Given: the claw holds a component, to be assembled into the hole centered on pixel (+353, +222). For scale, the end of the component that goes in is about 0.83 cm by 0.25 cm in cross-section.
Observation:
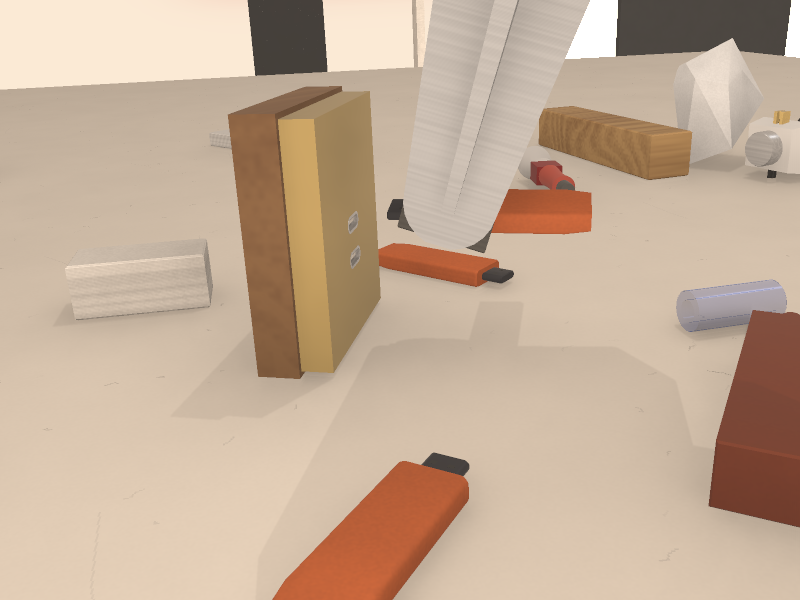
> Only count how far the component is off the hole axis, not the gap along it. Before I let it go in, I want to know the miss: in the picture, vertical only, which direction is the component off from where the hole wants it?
Up
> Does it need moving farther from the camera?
Yes.
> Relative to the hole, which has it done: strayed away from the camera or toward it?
toward
